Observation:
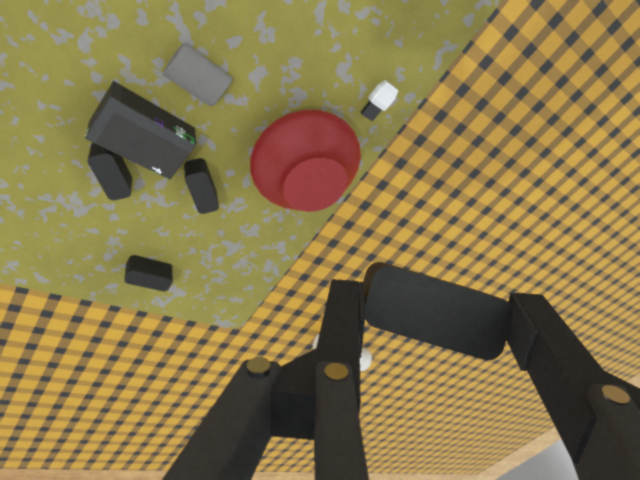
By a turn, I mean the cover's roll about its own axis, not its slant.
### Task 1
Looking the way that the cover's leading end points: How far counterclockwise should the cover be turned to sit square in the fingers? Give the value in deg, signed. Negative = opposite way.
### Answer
12
